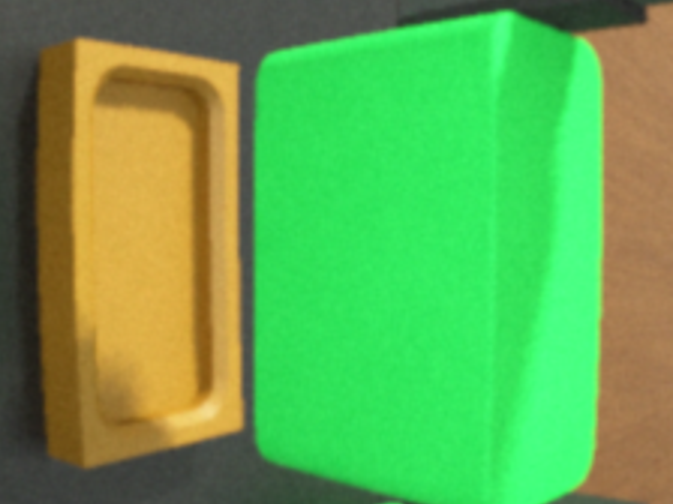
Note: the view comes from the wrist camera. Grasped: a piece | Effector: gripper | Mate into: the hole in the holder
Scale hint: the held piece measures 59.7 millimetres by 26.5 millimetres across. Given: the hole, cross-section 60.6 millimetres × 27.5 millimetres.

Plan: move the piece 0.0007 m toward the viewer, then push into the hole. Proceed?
Not yet. Tilt the piece's tail end 5° away from the viewer, pivoting on its leading end. Then make that move, and slide it straight in.

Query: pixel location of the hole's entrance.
[162, 251]

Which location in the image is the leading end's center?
[320, 258]

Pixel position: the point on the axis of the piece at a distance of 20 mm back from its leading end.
[425, 263]

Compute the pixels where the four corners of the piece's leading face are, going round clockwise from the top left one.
[255, 48], [380, 72], [377, 436], [255, 468]

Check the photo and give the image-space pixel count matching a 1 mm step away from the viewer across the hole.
4.3

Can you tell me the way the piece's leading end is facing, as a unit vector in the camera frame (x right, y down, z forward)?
[-0.76, -0.04, 0.65]

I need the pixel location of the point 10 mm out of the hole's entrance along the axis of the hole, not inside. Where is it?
[200, 252]

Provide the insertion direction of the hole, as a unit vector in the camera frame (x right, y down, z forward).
[-0.82, -0.02, 0.58]

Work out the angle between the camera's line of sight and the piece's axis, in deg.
45°

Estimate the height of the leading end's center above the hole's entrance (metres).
0.0356 m

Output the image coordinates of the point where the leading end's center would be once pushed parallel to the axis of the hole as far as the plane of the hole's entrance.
[165, 254]

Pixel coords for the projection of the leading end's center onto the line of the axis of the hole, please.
[317, 255]
